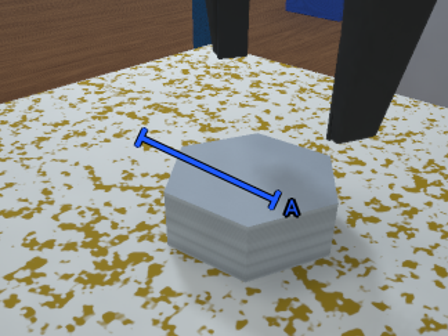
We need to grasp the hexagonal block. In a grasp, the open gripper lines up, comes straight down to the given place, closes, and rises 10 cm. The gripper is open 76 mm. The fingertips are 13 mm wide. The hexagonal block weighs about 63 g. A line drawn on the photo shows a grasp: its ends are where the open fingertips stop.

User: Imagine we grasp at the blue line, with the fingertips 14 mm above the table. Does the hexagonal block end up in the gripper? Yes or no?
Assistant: No
